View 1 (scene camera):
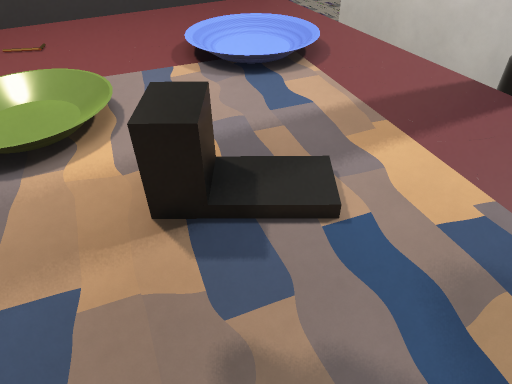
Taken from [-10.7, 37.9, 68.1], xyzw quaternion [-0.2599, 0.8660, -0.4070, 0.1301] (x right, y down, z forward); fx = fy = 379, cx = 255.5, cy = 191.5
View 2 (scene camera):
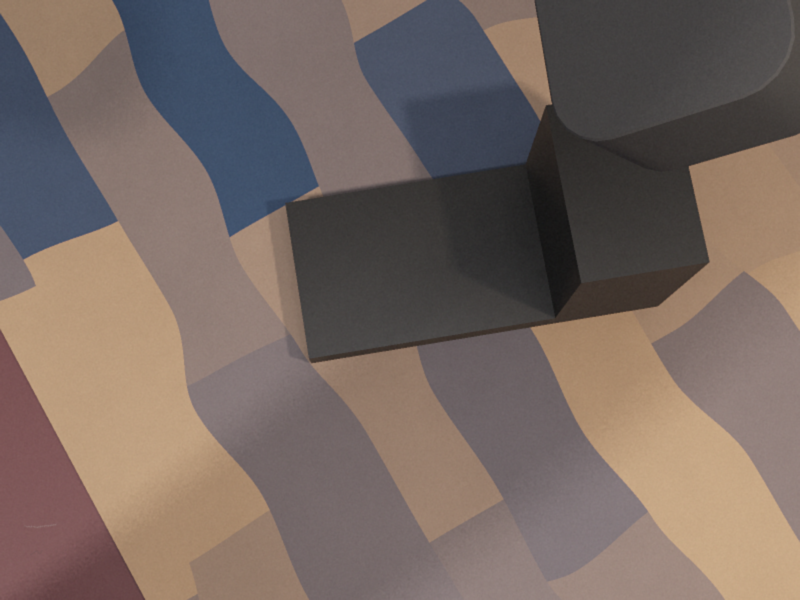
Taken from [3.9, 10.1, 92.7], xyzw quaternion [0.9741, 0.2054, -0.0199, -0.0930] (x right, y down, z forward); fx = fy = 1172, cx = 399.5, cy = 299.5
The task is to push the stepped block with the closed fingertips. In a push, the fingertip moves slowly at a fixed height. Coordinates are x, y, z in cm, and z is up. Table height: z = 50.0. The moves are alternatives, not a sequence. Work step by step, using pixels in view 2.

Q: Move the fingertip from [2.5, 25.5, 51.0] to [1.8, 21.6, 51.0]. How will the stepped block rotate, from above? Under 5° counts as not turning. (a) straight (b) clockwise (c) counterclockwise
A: Center of mass: [552, 227]
Path: [532, 126] to [474, 210]
Looking along the push, its line passes 2.8 cm right of the center of mass.
Pushing on the right turns it counterclockwise.
Answer: c

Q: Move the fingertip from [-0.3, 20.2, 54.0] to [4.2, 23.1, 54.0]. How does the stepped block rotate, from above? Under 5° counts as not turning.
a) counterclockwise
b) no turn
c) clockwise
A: Center of mass: [552, 227]
Path: [406, 200] to [562, 175]
Looking along the push, its line passes 1.5 cm left of the center of mass.
Pushing on the left turns it clockwise.
Answer: c
